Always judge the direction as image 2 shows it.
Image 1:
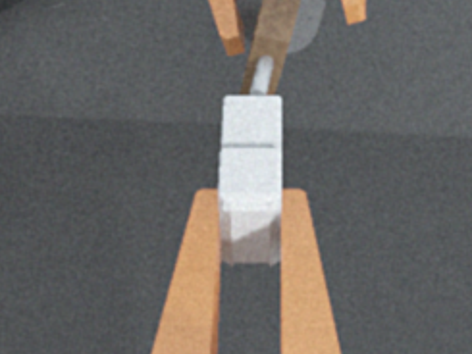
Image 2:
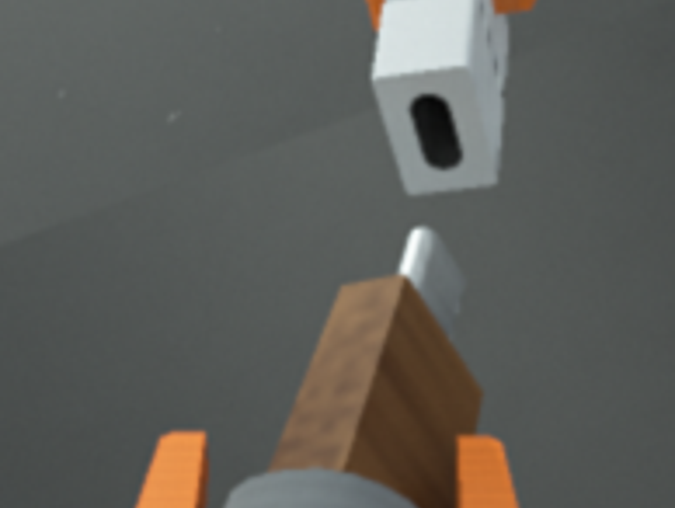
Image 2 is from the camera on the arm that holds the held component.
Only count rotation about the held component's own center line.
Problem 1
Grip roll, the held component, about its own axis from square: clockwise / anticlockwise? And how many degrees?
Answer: 28 degrees anticlockwise
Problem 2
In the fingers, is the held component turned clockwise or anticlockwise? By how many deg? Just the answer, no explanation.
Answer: 28 degrees anticlockwise
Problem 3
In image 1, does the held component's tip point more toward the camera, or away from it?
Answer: toward
